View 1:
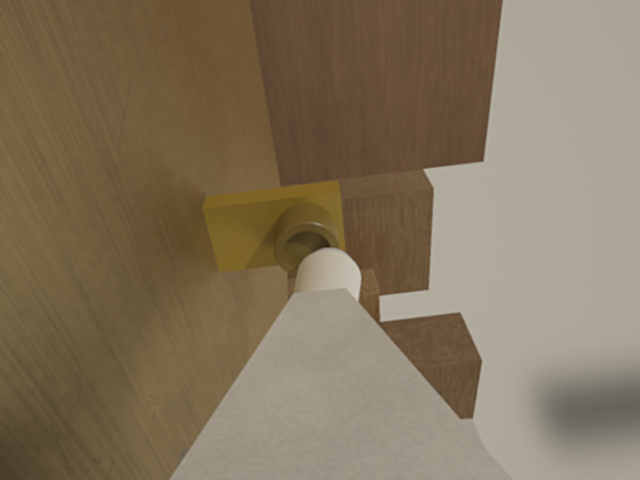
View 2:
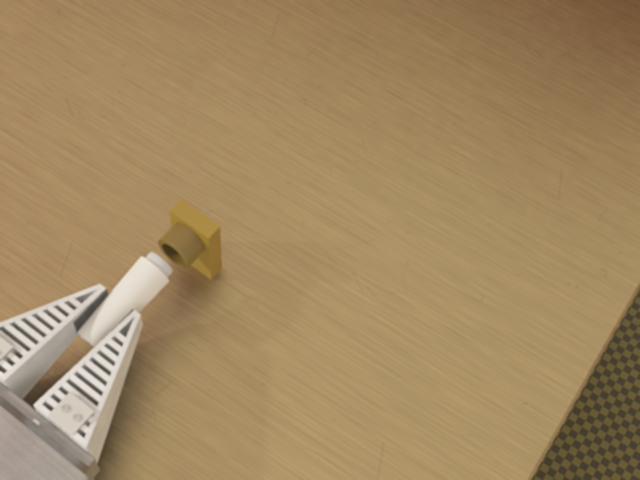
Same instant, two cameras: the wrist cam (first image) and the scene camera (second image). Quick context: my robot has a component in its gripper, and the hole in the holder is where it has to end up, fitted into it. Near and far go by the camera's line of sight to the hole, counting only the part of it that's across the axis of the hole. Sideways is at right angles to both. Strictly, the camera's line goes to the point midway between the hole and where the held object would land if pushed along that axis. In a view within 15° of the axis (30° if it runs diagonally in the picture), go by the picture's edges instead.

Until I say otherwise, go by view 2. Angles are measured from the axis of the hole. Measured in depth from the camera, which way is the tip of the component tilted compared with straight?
Toward the camera
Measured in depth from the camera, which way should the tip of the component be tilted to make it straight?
Away from the camera
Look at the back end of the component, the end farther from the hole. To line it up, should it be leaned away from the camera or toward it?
Toward it
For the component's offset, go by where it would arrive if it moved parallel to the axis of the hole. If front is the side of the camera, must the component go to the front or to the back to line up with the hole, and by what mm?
To the back, 7 mm.
